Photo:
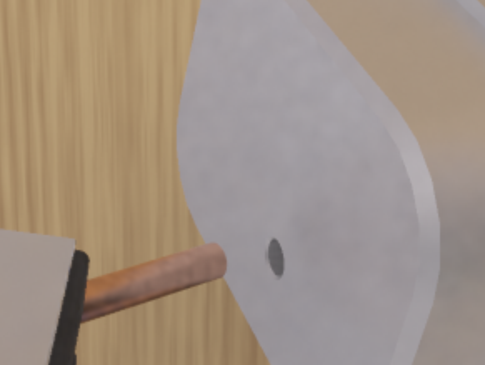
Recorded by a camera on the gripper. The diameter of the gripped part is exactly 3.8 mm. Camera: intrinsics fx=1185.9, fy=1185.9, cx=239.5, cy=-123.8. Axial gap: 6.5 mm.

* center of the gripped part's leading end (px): [218, 259]
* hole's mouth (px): [274, 258]
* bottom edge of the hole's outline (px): [277, 277]
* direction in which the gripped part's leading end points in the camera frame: [0.76, -0.04, 0.65]
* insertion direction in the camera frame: [0.90, -0.01, 0.44]
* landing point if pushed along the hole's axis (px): [272, 250]
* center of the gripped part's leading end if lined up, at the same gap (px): [219, 267]
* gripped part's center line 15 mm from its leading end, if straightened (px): [83, 281]
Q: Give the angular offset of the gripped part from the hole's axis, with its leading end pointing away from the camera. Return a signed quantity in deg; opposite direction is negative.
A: 13
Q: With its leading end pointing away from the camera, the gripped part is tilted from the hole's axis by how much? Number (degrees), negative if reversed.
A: 13
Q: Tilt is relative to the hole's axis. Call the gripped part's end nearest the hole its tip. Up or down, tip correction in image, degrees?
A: Down 6°
